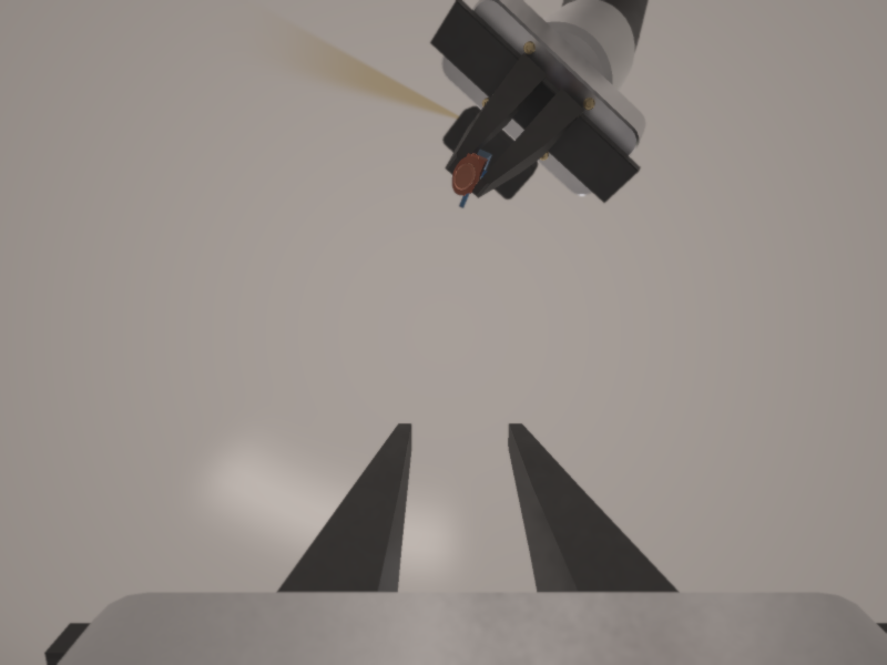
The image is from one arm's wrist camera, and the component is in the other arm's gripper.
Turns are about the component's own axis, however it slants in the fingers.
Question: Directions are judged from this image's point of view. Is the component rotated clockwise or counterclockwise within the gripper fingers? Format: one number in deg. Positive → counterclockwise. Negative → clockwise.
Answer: 18
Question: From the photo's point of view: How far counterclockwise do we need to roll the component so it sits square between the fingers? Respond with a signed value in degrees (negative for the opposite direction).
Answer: -18
